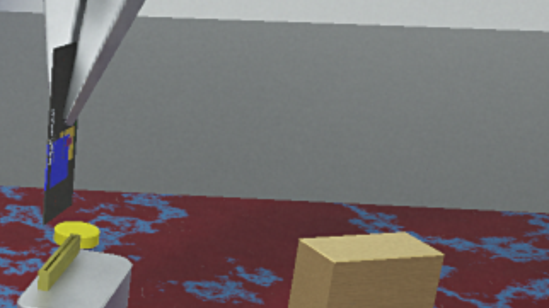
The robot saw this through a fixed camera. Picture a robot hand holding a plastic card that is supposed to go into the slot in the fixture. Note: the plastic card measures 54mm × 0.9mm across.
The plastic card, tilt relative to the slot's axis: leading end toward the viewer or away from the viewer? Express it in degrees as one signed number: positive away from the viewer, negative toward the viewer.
-6.6

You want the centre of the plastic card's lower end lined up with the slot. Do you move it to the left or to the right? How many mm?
3.1 mm right

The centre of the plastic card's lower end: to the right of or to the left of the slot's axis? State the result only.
left

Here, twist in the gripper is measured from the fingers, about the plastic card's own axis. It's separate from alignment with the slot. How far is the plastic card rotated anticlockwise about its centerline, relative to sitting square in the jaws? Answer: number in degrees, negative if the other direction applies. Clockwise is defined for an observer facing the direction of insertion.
9.7

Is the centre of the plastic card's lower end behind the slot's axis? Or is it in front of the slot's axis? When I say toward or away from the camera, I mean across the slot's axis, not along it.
behind

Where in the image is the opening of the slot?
(60, 252)

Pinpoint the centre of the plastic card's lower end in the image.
(57, 214)

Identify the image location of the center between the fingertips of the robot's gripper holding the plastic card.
(61, 123)

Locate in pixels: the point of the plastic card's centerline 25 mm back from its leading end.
(60, 166)

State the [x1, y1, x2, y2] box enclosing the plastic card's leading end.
[42, 205, 71, 225]

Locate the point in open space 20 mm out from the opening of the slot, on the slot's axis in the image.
(64, 214)

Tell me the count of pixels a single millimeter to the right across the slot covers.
2.0

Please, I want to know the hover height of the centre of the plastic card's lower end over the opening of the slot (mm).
12.1

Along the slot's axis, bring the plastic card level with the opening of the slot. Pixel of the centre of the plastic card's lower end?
(55, 237)

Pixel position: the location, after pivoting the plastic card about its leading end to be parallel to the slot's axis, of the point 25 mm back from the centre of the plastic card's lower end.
(61, 167)
